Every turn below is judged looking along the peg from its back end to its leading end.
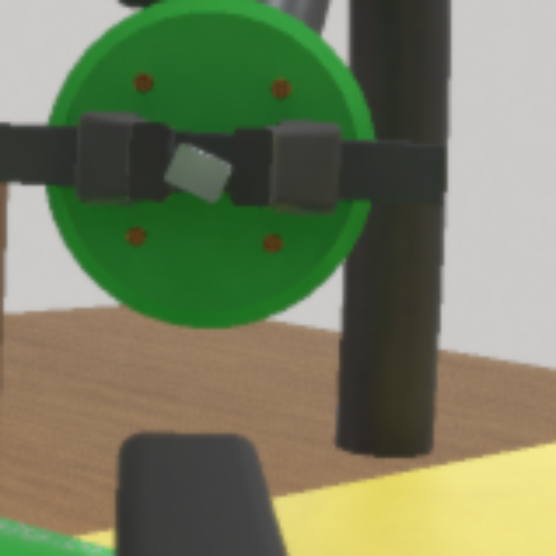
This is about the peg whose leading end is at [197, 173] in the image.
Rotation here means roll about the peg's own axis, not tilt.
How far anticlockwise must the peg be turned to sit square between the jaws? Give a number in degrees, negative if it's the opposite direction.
-22

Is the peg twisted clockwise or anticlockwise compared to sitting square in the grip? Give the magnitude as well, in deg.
22 degrees anticlockwise
